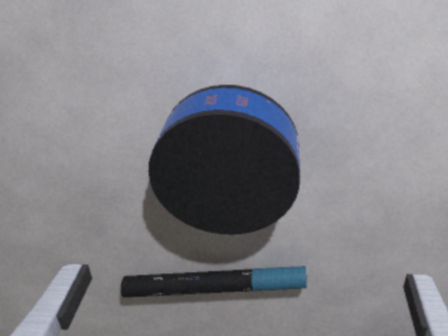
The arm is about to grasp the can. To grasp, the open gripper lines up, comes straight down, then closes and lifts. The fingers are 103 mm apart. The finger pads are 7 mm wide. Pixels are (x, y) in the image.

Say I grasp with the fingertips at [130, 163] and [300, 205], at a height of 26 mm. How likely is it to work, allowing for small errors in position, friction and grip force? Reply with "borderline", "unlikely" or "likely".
likely
